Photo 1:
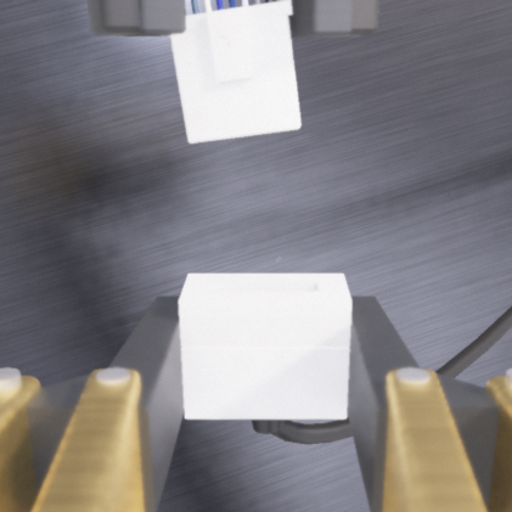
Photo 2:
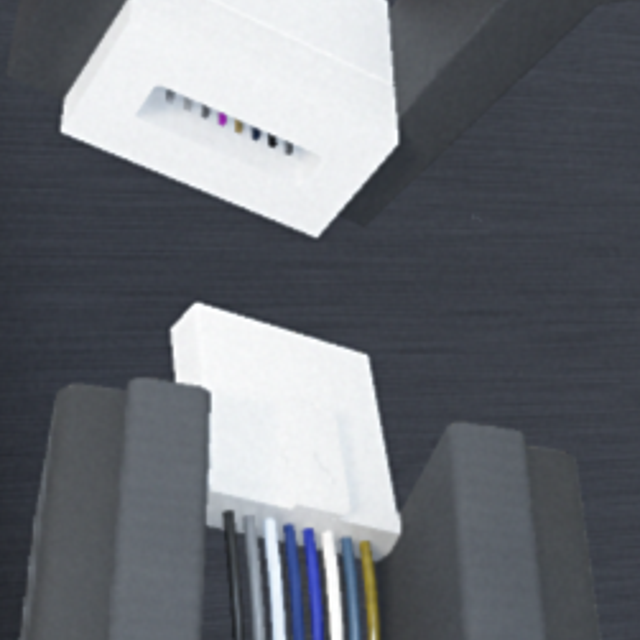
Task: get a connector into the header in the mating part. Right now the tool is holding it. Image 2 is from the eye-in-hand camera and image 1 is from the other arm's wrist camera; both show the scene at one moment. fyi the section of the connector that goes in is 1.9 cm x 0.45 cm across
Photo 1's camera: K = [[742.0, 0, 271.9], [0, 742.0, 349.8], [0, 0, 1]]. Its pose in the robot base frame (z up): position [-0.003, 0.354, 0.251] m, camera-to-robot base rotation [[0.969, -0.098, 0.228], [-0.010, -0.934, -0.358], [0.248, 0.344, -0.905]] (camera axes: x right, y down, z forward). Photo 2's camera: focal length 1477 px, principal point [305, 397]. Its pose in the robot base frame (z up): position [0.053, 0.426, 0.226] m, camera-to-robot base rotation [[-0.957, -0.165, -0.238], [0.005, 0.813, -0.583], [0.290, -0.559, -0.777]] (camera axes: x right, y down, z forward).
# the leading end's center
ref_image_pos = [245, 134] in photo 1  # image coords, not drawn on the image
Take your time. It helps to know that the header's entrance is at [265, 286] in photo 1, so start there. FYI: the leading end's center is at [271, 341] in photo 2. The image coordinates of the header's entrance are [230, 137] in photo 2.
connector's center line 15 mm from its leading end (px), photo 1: [231, 39]
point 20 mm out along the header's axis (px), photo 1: [265, 178]
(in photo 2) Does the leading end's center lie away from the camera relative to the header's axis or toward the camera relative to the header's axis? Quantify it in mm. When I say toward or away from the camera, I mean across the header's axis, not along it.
toward, 1 mm
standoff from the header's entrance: 28 mm
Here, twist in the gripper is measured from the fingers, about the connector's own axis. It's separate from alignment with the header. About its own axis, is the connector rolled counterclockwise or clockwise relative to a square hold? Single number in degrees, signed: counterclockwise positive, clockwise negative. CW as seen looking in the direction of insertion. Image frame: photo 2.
-21
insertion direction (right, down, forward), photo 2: [-0.02, -0.79, 0.61]
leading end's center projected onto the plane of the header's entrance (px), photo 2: [271, 133]
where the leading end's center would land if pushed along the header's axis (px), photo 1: [247, 291]
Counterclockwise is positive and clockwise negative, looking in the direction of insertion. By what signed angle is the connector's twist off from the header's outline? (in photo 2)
-3°
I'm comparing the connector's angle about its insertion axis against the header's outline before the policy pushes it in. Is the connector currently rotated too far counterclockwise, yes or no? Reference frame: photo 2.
No.
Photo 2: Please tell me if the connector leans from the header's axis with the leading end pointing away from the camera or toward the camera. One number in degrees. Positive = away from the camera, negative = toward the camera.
-4
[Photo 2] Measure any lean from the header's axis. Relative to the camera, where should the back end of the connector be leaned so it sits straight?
Toward the camera
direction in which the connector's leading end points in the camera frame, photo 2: [-0.13, -0.83, 0.55]
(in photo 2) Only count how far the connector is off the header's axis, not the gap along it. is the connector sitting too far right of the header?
yes
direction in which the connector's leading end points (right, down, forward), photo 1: [0.13, 0.91, 0.38]
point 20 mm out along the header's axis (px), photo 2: [227, 281]
